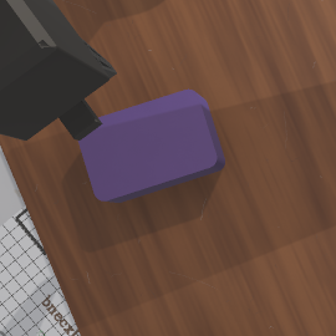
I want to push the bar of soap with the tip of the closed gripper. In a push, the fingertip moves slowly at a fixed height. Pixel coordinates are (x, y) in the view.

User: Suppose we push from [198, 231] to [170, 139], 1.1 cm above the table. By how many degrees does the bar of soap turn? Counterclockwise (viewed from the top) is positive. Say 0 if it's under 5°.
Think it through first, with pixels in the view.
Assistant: In the view, it goes mostly up.
The center of mass is at [152, 147].
The push's line passes right of the center of mass.
Pushing up, right of the center of mass, turns it counterclockwise.
Answer: 30
